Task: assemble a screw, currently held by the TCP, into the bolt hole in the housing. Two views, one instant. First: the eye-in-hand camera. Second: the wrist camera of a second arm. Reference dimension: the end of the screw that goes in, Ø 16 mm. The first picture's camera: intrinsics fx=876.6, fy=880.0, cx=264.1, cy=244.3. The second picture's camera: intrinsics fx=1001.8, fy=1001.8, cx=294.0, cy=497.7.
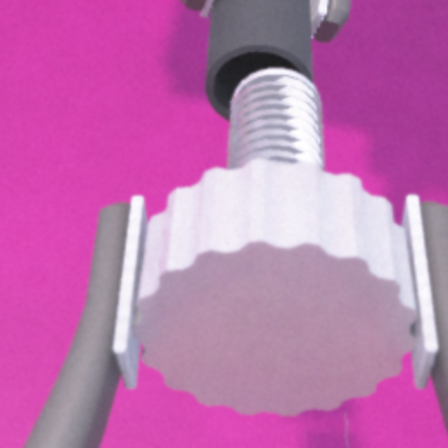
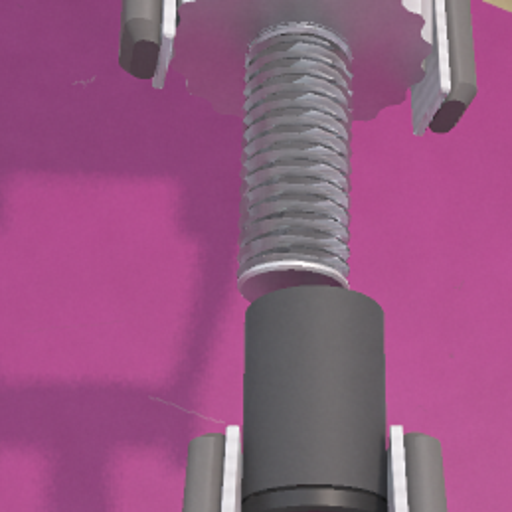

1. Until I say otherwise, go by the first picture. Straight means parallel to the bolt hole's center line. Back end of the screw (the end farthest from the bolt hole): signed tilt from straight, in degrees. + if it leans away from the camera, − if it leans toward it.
-3°
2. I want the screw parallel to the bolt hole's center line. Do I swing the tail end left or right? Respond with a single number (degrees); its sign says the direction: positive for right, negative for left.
0
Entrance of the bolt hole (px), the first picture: (259, 89)
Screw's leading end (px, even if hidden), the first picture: (276, 103)
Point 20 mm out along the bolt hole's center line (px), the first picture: (257, 169)
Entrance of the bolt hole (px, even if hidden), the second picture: (314, 317)
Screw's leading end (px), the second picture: (292, 291)
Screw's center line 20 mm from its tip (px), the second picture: (296, 160)
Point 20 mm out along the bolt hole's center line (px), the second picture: (314, 189)
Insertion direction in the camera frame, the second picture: [0.00, 0.96, -0.26]
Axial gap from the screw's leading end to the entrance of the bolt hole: 3.6 mm
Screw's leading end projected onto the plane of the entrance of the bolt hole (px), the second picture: (292, 315)
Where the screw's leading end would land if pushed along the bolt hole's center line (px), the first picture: (276, 89)
